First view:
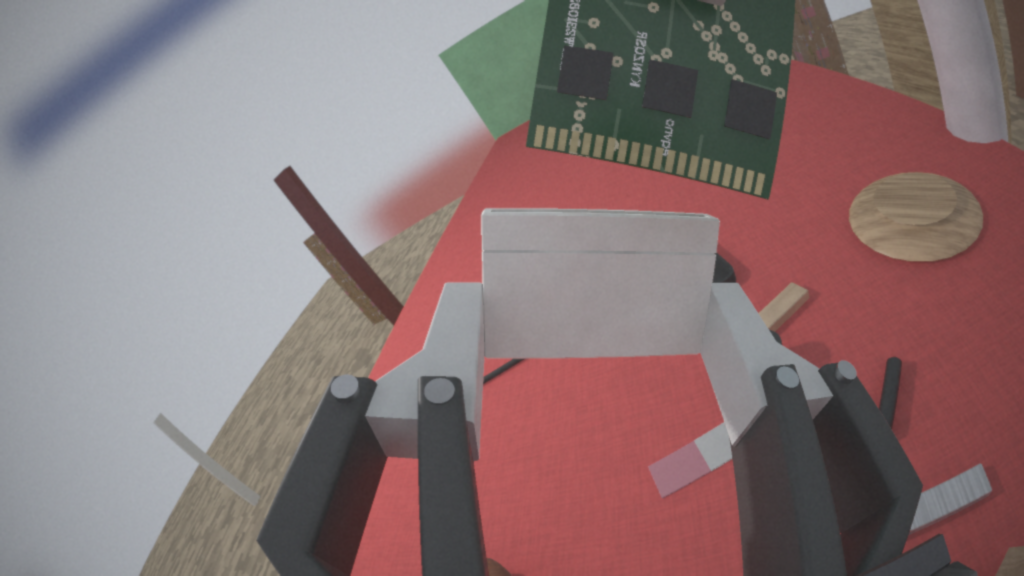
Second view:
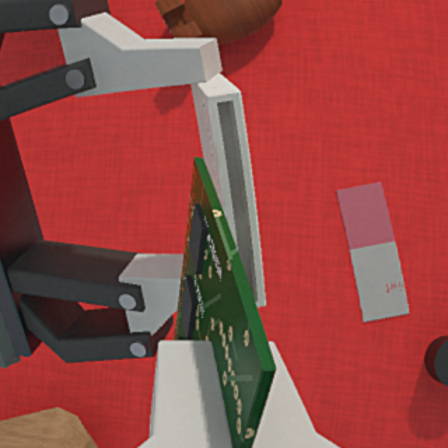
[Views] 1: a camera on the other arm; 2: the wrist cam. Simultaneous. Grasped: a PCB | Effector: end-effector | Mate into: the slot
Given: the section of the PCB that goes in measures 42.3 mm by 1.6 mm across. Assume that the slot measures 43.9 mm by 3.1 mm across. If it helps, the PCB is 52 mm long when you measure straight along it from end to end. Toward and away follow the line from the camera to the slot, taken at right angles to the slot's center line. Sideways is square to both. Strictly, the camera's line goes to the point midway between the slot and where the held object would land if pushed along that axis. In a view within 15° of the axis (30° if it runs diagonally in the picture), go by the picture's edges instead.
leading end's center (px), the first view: [650, 170]
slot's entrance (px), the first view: [604, 211]
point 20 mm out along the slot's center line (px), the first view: [607, 108]
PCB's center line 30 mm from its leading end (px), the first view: [675, 2]
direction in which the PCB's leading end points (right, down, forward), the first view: [-0.15, 0.94, 0.31]
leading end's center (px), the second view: [187, 259]
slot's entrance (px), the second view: [240, 208]
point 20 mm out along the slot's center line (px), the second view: [260, 249]
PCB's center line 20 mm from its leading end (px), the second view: [201, 326]
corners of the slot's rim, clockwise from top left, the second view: [216, 102], [233, 100], [258, 301], [244, 303]
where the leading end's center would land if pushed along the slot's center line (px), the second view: [182, 240]
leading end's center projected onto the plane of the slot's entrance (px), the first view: [647, 224]
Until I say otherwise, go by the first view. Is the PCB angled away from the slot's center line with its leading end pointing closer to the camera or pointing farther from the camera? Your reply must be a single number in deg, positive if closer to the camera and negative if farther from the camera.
3
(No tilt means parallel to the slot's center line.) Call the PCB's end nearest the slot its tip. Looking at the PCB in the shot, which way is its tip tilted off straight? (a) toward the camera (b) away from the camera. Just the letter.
a
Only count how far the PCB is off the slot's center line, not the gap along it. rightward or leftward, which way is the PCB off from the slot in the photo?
rightward
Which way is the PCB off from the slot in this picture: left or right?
right
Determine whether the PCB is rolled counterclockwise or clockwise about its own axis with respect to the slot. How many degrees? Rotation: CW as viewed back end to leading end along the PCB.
clockwise, 13 deg
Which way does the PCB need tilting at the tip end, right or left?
Right
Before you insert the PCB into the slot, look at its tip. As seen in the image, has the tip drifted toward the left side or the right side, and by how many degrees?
The left side, 8 degrees
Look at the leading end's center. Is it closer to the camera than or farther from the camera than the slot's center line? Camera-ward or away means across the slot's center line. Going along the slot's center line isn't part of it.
closer
